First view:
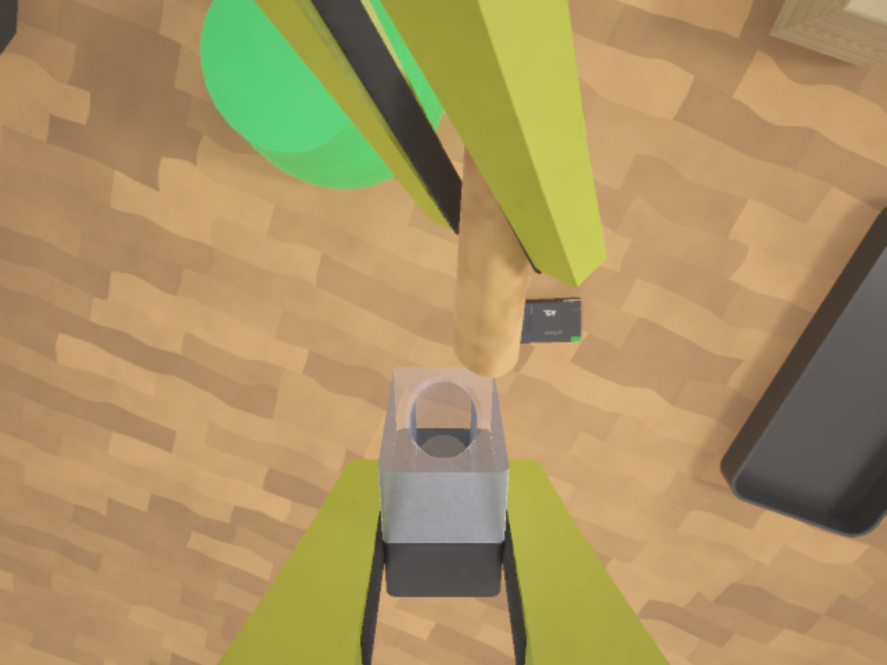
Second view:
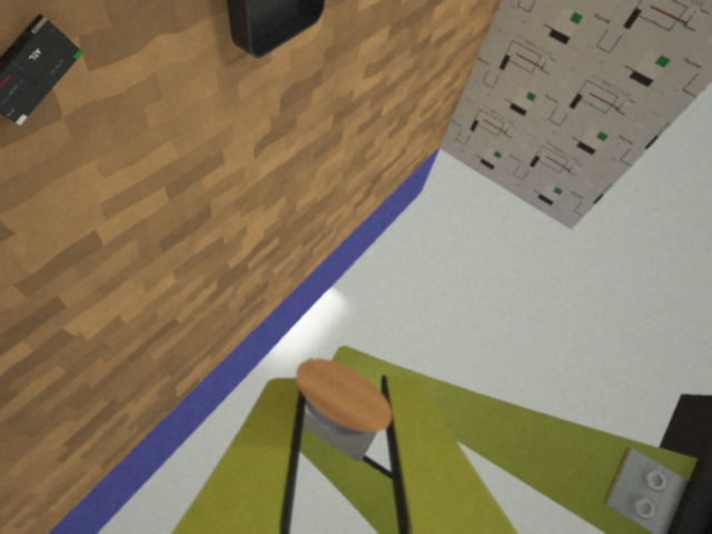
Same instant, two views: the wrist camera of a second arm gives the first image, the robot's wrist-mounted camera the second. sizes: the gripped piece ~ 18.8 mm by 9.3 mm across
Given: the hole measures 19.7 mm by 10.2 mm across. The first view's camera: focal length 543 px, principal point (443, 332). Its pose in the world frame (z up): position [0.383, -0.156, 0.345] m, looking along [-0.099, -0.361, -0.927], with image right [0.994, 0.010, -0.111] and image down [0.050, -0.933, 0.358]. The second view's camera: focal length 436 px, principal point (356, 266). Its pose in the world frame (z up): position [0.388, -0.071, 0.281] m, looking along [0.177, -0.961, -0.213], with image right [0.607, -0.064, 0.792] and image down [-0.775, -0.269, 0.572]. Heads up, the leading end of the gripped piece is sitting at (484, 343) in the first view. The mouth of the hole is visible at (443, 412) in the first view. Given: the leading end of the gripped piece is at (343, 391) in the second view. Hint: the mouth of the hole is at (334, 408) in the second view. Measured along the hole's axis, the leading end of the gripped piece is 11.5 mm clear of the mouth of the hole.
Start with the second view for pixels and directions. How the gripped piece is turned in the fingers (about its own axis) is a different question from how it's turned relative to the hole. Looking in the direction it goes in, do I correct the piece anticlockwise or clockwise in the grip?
anticlockwise

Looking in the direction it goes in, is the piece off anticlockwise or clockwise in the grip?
clockwise

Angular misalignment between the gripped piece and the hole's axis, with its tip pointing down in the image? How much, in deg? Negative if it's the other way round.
3

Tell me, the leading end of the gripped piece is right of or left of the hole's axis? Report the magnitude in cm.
0.27 cm right

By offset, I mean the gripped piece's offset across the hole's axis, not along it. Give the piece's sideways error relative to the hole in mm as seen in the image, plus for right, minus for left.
+2.7 mm

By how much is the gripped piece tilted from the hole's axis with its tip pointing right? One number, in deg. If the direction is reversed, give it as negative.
-1

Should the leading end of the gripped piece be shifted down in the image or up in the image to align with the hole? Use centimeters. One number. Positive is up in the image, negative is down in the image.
-0.52

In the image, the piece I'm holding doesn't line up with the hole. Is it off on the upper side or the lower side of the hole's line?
upper
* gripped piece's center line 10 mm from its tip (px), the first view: (491, 277)
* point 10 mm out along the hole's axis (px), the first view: (443, 354)
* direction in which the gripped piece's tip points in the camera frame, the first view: [-0.05, 0.90, 0.44]
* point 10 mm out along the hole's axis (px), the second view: (332, 412)
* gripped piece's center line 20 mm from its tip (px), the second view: (343, 393)
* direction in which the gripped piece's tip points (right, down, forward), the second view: [-0.03, 0.26, 0.97]
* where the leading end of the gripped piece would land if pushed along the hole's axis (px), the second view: (344, 388)
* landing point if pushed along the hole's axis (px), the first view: (482, 410)

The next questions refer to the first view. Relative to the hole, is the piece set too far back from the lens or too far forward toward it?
Too far back from the lens, 0.6 mm.

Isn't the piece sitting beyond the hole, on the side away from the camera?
Yes

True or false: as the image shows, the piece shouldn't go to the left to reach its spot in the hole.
False

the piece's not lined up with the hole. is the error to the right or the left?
to the right
